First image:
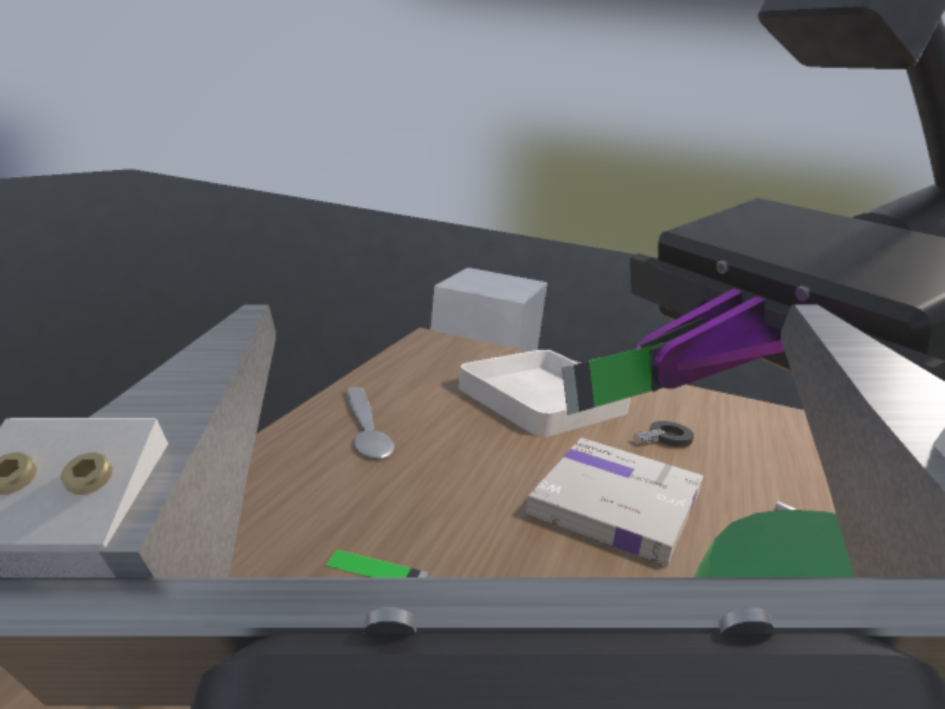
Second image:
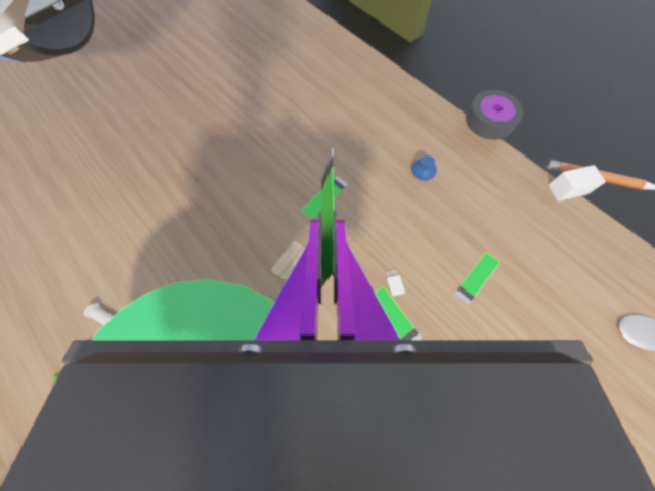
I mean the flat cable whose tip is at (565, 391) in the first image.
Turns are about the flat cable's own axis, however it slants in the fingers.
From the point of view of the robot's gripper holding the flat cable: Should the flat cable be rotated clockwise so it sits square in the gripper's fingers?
No

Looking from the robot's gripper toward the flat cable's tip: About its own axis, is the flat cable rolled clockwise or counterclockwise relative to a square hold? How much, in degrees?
Clockwise, 16°
